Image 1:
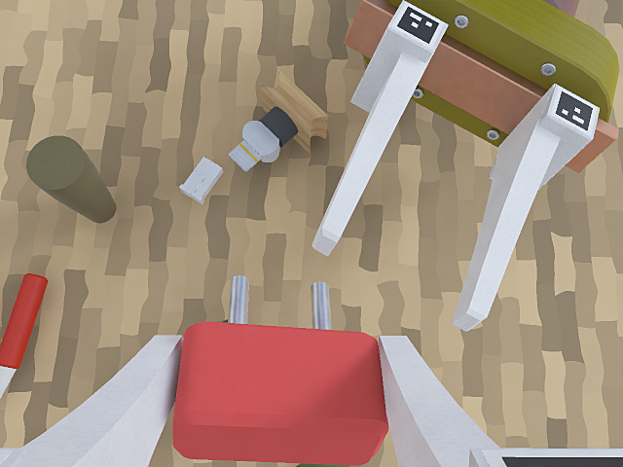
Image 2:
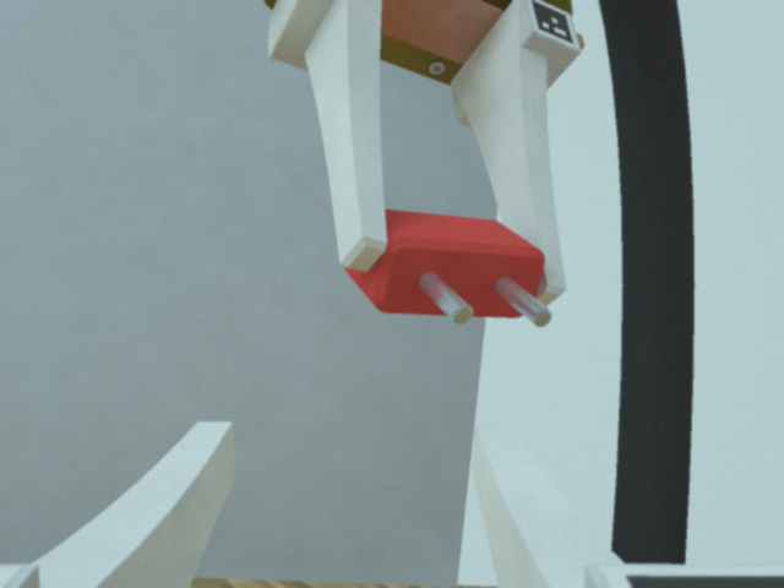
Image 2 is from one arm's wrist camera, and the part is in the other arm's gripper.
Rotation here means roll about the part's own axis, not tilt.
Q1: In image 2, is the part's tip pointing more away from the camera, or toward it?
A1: toward
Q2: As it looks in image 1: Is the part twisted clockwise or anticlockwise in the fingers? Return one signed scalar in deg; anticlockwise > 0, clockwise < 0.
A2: -9
